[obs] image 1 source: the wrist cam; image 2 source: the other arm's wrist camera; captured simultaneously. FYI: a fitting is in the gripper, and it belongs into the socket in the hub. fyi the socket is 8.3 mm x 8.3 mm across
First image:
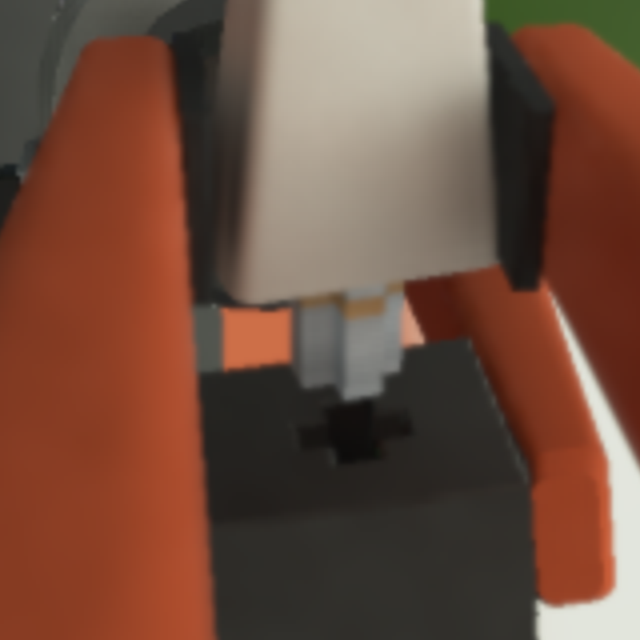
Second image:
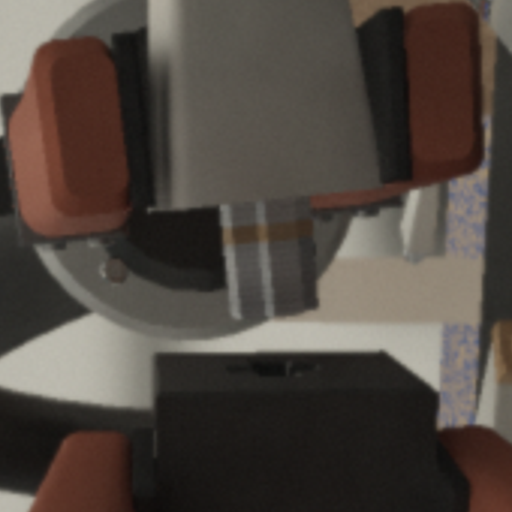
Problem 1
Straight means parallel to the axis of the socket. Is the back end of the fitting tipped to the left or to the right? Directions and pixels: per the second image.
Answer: left
